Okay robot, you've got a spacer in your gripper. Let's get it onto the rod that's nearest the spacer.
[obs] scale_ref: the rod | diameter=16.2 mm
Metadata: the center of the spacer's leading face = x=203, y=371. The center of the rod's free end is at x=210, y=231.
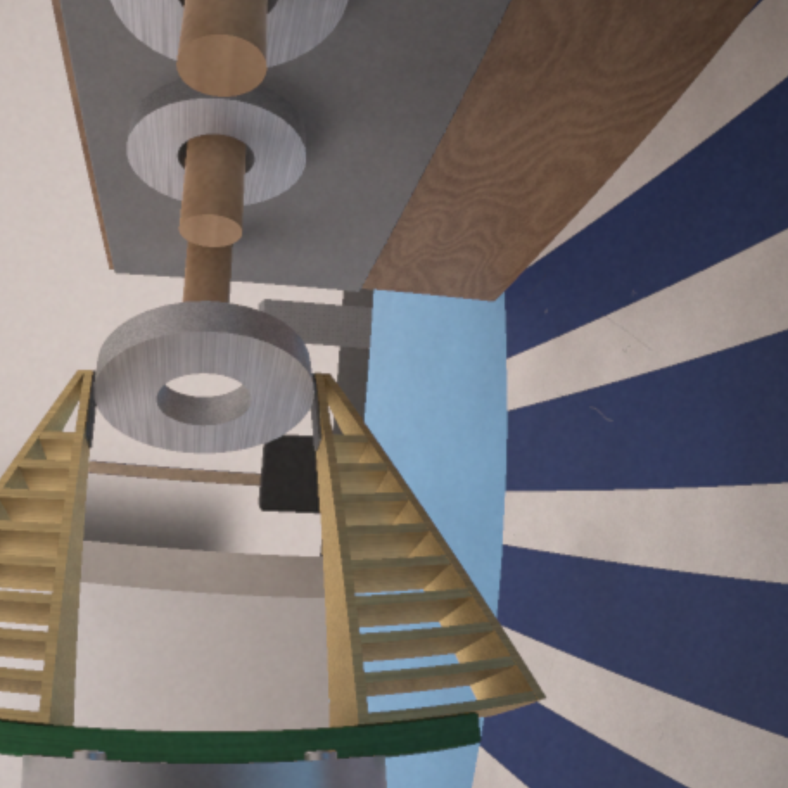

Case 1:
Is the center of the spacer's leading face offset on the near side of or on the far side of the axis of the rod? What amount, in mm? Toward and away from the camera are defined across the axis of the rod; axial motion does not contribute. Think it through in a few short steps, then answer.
Leading end at x=203, y=371, rod at x=210, y=231
Gap along the axis ≈ 38.1 mm
Pushed straight on, it lands at x=214, y=228
Its miss has a component of 3.2 px to the near side
Scale that way ≈ 2.01 px/mm
Offset = 3.2 / 2.01 = 1.6 mm
Final answer: 1.6 mm to the near side
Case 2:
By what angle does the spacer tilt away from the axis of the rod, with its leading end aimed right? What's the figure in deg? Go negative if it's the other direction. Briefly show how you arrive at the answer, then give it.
Leading end at x=203, y=371
10 mm back along its center line: x=203, y=408
If it were straight, that would be at x=200, y=413
The difference has a component of 2.5 px right
At about 4.48 px/mm, that's 2.5 / 4.48 = 0.6 mm
Its rear end leans asin(0.6 / 10) = 3° that way, so its leading end points left
Final answer: -3
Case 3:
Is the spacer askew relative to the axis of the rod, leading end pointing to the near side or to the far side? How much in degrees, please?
17° to the far side
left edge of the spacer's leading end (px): x=97, y=368
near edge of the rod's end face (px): x=211, y=214
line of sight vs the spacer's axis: 54°
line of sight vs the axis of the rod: 59°
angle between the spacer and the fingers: 0°
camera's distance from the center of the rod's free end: 16.7 cm
